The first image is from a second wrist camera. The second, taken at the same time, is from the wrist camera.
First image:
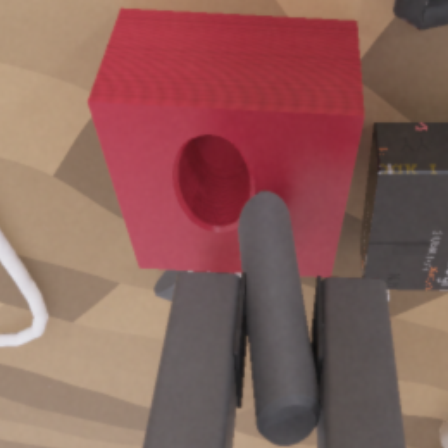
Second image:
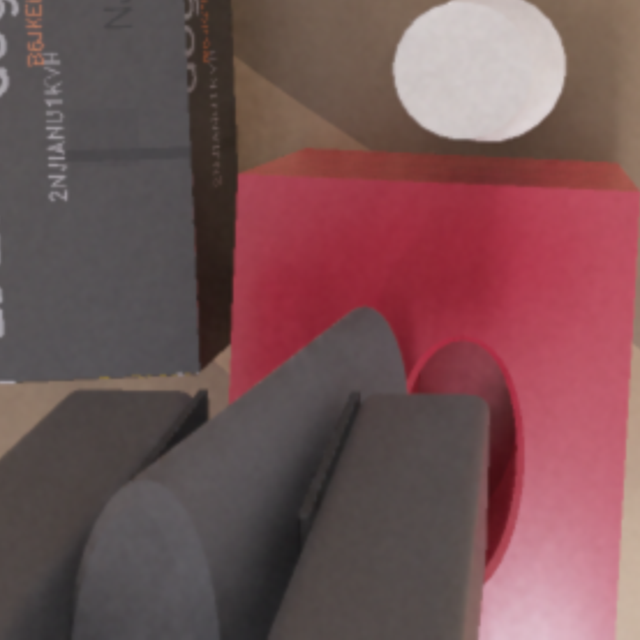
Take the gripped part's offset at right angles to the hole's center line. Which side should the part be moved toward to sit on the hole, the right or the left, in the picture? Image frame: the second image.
right
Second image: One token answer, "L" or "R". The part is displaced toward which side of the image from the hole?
L
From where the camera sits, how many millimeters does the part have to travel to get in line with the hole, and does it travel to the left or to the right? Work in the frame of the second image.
12.7 mm, to the right
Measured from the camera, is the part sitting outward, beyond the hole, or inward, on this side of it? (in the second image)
Inward
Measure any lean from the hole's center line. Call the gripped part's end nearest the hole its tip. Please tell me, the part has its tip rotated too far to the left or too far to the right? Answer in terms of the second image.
Too far to the right.
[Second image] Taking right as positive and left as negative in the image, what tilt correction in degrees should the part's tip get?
-9°
